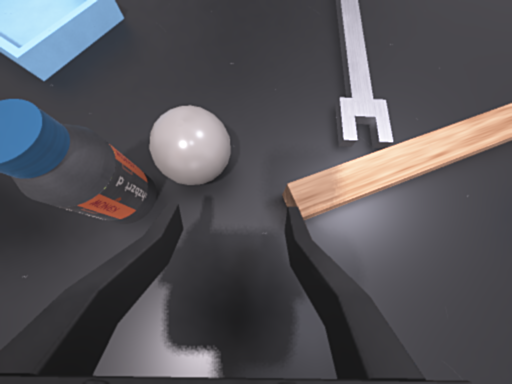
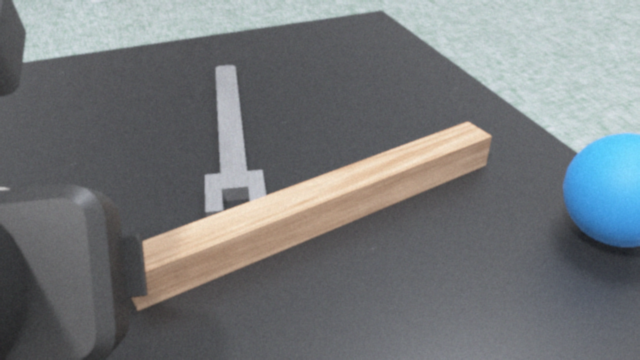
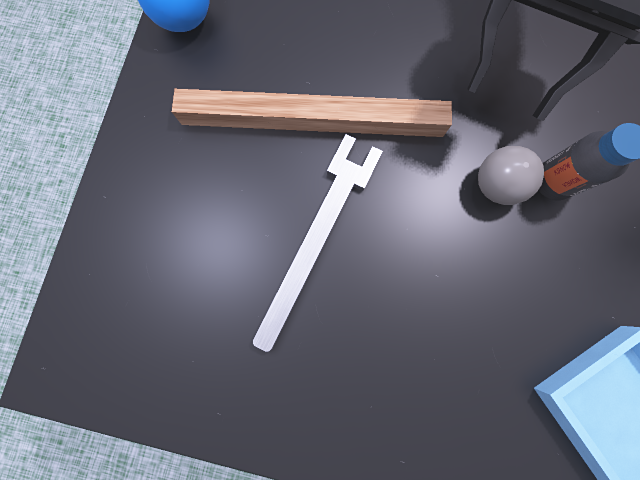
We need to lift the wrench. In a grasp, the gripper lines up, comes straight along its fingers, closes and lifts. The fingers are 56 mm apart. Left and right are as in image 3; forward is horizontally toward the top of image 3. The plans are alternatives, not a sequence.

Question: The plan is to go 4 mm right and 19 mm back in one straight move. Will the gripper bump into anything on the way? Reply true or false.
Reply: false

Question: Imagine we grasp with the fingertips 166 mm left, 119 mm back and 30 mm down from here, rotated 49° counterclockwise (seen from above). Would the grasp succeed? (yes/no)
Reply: no

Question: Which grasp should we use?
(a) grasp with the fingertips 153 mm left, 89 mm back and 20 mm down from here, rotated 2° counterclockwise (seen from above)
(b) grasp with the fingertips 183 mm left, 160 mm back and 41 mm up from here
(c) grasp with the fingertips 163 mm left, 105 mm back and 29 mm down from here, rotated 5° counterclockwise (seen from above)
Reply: (c)

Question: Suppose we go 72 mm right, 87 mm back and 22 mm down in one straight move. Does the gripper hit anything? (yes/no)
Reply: yes

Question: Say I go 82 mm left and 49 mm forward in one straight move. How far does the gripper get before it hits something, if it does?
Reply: All the way

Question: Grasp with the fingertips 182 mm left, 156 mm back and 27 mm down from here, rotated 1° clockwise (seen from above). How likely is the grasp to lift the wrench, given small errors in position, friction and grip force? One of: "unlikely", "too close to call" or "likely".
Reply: too close to call

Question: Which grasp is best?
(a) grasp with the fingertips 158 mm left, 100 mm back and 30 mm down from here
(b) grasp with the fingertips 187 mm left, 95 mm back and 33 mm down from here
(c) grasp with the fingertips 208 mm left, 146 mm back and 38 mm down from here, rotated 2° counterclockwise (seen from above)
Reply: (a)

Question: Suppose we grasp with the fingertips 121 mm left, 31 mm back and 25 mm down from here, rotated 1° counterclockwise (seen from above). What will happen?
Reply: A finger hits the bar on the way in.

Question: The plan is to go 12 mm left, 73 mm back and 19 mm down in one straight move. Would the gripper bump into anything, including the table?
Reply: Yes.

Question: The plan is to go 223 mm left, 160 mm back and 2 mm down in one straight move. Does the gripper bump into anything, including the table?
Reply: No
